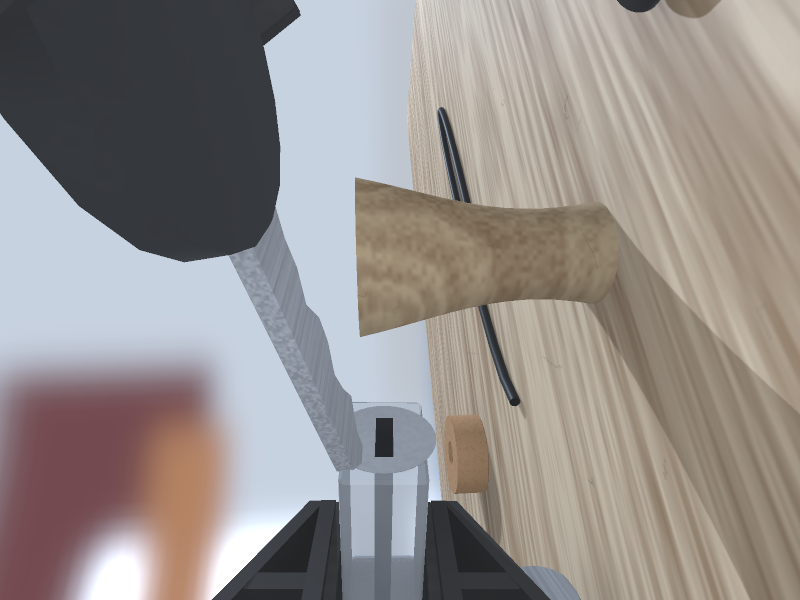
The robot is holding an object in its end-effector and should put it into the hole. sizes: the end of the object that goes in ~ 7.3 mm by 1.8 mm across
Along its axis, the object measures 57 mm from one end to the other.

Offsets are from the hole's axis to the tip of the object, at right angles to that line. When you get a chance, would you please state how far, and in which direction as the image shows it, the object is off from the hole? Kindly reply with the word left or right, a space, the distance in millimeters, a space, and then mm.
left 3.6 mm
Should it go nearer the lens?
No
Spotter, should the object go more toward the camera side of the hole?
No
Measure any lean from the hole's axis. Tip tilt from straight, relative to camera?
17.0° away from the camera.
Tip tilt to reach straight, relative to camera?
17.0° toward the camera.
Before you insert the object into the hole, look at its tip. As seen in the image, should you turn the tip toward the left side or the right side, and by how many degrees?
The left side, 12.4 degrees
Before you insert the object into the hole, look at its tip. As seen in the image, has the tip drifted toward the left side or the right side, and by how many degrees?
The right side, 12.4 degrees
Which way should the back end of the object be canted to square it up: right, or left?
It should be canted right.
